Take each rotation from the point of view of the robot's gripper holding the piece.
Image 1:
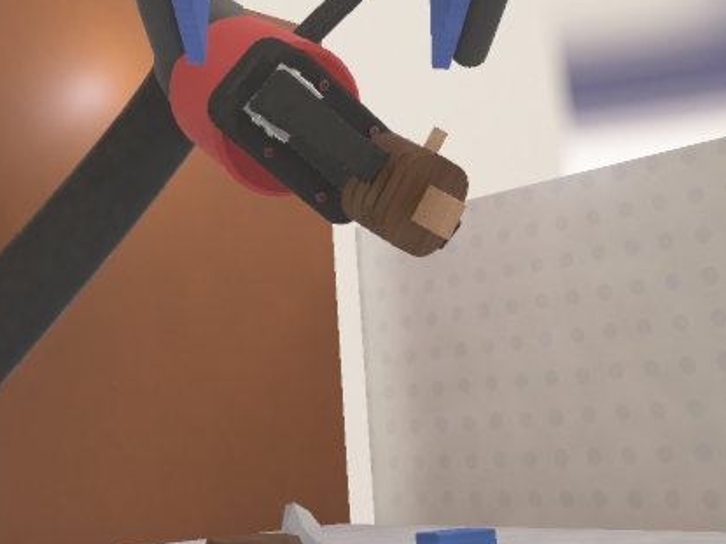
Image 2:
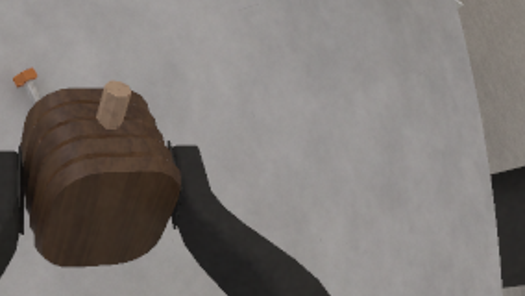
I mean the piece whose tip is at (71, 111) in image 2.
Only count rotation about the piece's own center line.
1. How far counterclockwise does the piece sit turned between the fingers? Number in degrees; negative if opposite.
-11
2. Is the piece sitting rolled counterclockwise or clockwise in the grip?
clockwise
